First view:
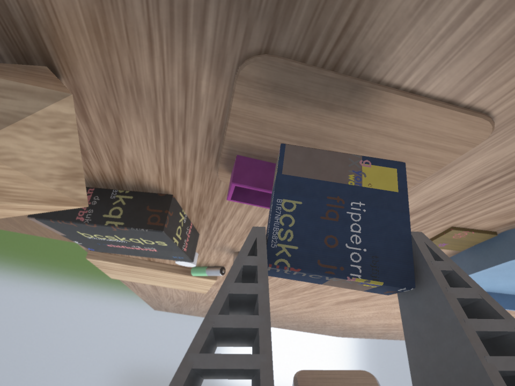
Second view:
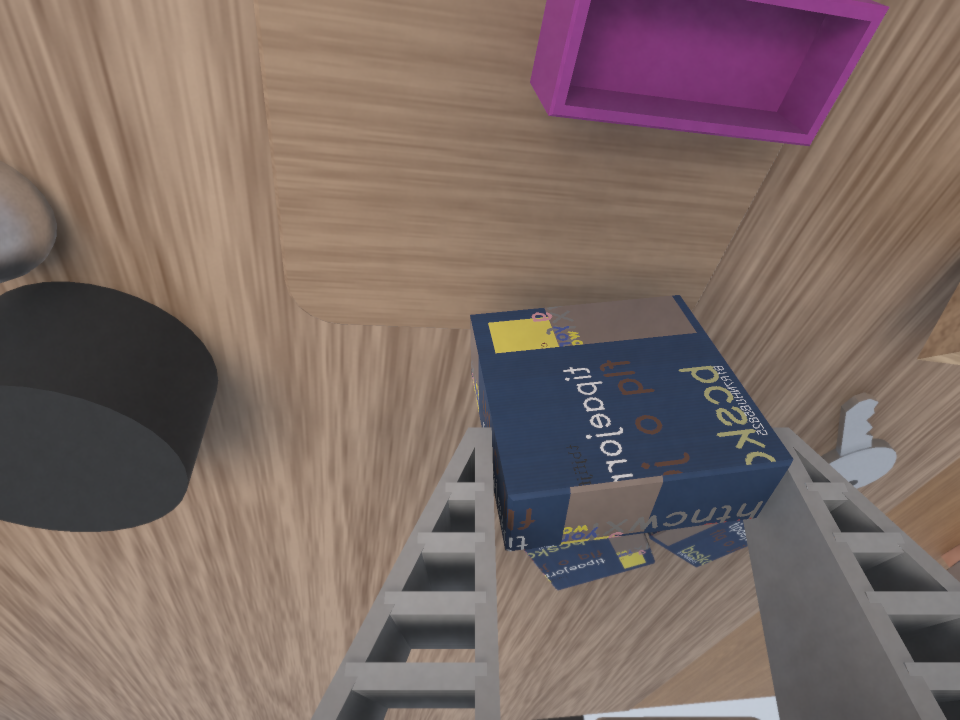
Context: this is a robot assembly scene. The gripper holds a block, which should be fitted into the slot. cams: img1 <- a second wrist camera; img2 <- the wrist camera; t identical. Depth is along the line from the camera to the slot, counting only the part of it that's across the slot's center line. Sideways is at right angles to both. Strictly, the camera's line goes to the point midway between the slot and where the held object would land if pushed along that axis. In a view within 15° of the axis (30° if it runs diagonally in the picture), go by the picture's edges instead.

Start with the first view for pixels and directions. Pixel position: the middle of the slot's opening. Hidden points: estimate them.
(273, 201)
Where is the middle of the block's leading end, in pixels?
(336, 163)
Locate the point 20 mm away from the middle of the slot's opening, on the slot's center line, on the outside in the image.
(269, 246)
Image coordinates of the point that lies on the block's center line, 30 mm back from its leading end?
(332, 263)
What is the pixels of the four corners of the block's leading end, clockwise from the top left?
(282, 143), (402, 161), (383, 181), (277, 164)
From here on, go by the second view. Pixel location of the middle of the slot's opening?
(714, 64)
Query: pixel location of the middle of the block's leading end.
(571, 333)
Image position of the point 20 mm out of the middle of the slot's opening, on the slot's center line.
(799, 126)
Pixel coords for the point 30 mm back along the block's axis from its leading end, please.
(632, 479)
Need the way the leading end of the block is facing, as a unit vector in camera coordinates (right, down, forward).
[-0.14, -0.68, 0.72]
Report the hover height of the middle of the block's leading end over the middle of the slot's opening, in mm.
3.8 mm
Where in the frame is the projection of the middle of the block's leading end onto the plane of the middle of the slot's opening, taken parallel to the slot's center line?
(566, 318)
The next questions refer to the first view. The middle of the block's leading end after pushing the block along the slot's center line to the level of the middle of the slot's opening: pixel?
(336, 152)
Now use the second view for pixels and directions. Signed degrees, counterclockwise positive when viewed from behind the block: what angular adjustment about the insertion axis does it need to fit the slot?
-9
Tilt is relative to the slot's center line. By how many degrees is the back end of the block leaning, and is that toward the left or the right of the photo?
2°, toward the right.
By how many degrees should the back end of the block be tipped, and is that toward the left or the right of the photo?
2°, toward the left.
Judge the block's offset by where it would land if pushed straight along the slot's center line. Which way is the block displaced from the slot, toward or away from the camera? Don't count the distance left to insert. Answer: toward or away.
away
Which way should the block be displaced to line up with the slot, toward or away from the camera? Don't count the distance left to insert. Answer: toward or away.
toward
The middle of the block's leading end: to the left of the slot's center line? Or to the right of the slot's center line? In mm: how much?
Left, 35.5 mm
